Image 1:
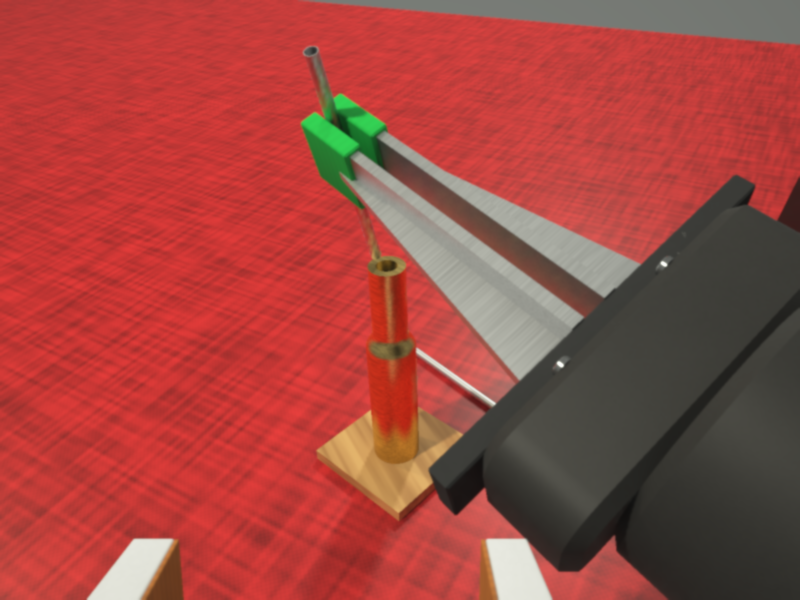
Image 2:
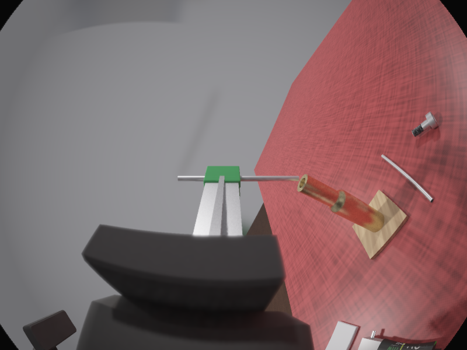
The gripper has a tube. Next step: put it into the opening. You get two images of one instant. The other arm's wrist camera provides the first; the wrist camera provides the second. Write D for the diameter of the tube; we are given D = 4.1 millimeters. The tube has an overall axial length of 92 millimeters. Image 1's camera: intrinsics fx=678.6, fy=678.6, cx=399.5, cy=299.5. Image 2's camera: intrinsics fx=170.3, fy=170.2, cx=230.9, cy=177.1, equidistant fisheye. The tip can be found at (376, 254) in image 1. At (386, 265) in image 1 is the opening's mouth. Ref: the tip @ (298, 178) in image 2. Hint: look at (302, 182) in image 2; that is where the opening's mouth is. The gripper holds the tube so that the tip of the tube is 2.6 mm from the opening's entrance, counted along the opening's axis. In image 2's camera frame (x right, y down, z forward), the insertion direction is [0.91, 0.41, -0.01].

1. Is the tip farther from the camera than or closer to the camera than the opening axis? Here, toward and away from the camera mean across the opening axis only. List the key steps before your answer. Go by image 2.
Image 2: tip at (298, 178), opening at (302, 182)
Image 1: tip at (376, 254), opening at (386, 265)
Let g be the gap along the axis, d the offset away from image 2's camera, and s the offset downward in image 2
s ≈ -1.6 mm
In image 2 it looks 4.4 mm out along the axis: 0.93 g + 0.37 d = 4.4
In image 1 it looks -3.8 mm across the axis (right is positive): -0.86 d - 0.51 s = -3.8
Solving: g = 2.6 mm, d = 5.4 mm
Answer: Farther

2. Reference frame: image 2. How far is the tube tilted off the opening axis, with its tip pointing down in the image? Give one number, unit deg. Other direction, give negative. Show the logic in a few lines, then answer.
Tip at (298, 178)
50 mm back along its center line: (234, 178)
If it were straight, that would be at (240, 151)
The difference has a component of 27.1 px down in the image
At about 1.34 px/mm, that's 27.1 / 1.34 = 20.2 mm
Its tail end leans asin(20.2 / 50) = 24° that way, so its tip points up in the image
Answer: -24

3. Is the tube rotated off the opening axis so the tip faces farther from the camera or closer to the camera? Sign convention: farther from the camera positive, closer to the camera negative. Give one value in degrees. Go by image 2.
+5
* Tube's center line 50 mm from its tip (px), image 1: (346, 162)
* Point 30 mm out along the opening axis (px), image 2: (267, 166)
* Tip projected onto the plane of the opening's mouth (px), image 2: (300, 179)
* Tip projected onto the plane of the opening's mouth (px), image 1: (376, 260)
